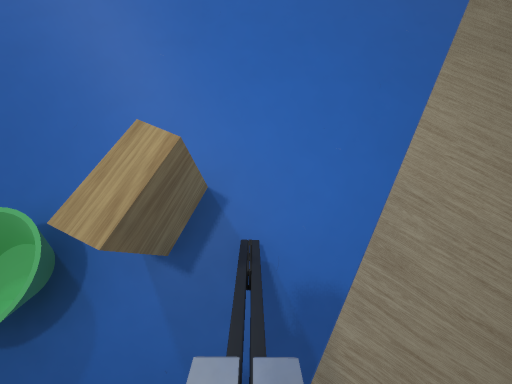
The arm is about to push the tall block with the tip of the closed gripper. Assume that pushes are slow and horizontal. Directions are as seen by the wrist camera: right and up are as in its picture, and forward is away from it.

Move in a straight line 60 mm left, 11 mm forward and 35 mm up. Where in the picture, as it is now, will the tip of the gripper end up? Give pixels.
[183, 203]

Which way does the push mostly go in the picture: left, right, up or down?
left

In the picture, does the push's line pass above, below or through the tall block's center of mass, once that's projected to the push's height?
Above it

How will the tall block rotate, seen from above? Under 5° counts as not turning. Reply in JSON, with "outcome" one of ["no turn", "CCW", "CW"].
{"outcome": "CCW"}

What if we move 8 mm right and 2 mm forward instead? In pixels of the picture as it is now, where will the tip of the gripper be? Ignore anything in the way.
[259, 246]

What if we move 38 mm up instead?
[249, 202]

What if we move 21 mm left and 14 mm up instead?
[224, 230]

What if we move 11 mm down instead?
[249, 260]

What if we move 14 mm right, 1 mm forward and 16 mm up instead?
[266, 227]
